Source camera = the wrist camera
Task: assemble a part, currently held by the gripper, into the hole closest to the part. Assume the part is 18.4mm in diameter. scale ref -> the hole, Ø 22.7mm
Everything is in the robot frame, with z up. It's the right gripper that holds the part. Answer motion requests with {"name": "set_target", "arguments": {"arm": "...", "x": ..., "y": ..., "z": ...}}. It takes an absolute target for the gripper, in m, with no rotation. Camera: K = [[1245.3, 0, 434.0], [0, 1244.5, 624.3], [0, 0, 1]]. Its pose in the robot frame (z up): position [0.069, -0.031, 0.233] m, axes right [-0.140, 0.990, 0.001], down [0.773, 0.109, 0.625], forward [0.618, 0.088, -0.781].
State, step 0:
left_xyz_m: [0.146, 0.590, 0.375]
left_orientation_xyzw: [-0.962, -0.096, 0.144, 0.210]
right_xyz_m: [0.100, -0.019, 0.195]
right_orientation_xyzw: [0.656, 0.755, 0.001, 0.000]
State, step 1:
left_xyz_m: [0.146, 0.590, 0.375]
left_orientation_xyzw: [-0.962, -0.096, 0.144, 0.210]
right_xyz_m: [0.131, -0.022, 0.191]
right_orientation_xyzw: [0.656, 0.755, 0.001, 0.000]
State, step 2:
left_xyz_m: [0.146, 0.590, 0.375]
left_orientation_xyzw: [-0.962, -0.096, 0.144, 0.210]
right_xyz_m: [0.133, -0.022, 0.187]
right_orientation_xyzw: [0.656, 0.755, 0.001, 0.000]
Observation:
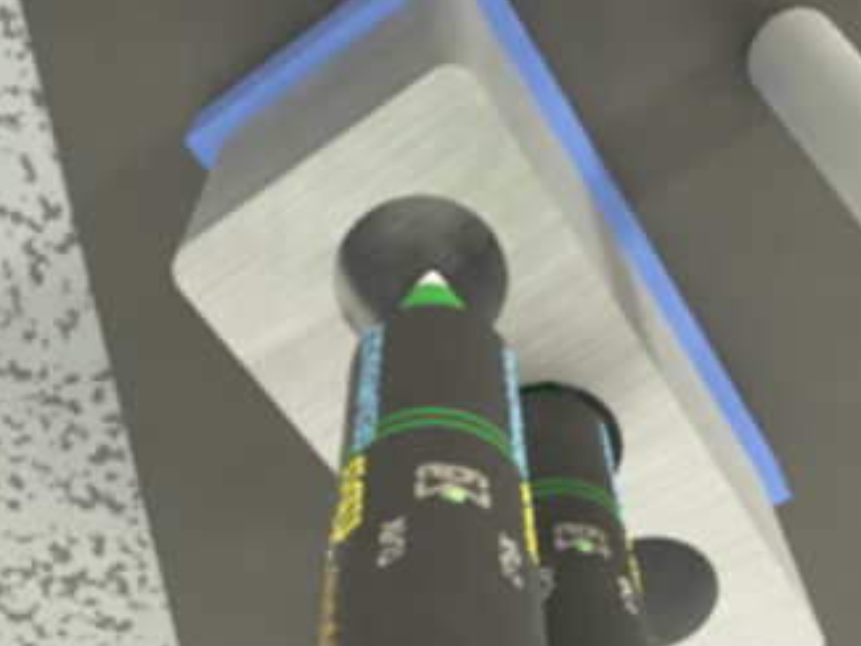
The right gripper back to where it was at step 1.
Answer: {"name": "set_target", "arguments": {"arm": "right", "x": 0.131, "y": -0.022, "z": 0.191}}
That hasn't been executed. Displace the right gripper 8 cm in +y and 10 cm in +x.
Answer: {"name": "set_target", "arguments": {"arm": "right", "x": 0.233, "y": 0.058, "z": 0.187}}
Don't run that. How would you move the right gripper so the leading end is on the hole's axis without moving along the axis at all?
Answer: {"name": "set_target", "arguments": {"arm": "right", "x": 0.134, "y": -0.023, "z": 0.187}}
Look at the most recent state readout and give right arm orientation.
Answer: [0.656, 0.755, 0.001, 0.000]
